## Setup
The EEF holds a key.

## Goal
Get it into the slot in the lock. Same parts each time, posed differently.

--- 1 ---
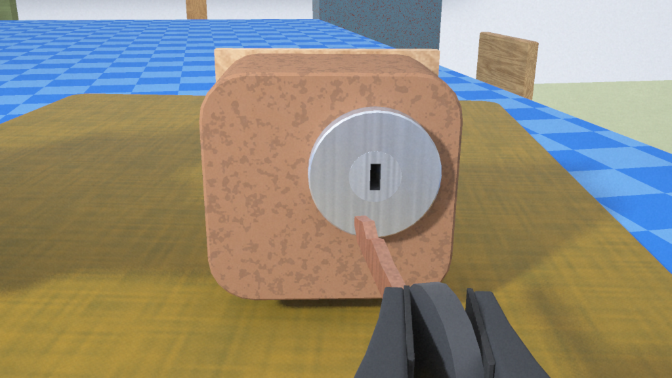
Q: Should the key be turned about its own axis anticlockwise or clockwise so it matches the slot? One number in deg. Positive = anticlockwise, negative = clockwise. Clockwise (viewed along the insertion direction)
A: 0.0
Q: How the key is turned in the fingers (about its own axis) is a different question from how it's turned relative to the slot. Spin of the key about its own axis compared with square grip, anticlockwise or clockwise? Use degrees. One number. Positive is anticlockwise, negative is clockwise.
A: -1.1
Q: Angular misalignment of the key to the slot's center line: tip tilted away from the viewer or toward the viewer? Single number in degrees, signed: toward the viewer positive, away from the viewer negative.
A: 6.1
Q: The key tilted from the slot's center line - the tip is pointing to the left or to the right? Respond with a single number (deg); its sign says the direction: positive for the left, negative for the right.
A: 6.5
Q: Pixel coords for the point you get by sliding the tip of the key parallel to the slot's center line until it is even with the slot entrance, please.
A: (351, 177)
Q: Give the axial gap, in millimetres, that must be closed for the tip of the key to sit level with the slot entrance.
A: 25.9 mm

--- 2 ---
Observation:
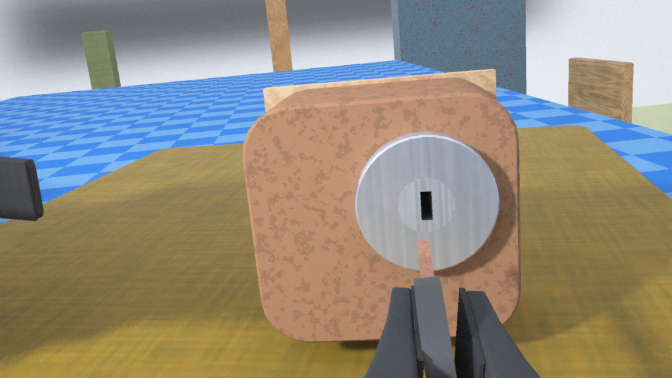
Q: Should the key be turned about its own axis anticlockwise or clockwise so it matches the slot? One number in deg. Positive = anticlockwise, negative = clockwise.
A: -5.2
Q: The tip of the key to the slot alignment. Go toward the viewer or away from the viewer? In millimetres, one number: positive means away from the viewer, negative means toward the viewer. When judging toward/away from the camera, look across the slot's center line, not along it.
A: -2.8
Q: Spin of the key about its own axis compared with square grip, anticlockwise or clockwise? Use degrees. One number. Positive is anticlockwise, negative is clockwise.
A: 11.0
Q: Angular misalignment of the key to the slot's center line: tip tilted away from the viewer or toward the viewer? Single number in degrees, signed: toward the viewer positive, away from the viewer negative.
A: 0.0
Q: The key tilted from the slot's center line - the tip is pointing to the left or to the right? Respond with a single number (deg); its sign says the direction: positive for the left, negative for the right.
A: 0.0
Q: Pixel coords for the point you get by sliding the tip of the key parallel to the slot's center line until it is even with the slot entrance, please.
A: (419, 219)
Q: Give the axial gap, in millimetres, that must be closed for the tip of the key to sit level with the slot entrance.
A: 15.5 mm
